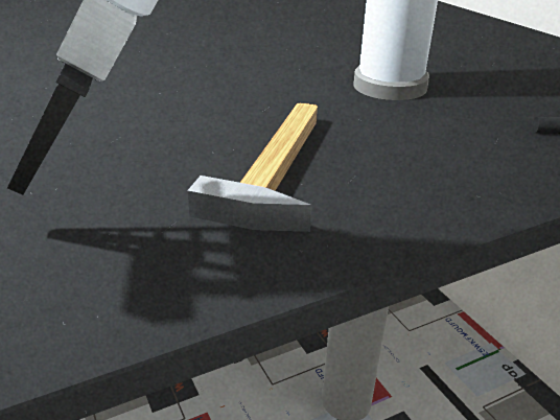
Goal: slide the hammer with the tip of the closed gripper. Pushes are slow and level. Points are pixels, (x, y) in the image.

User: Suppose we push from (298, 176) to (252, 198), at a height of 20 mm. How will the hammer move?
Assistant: It slides, and turns clockwise by about 15° (seen from above).
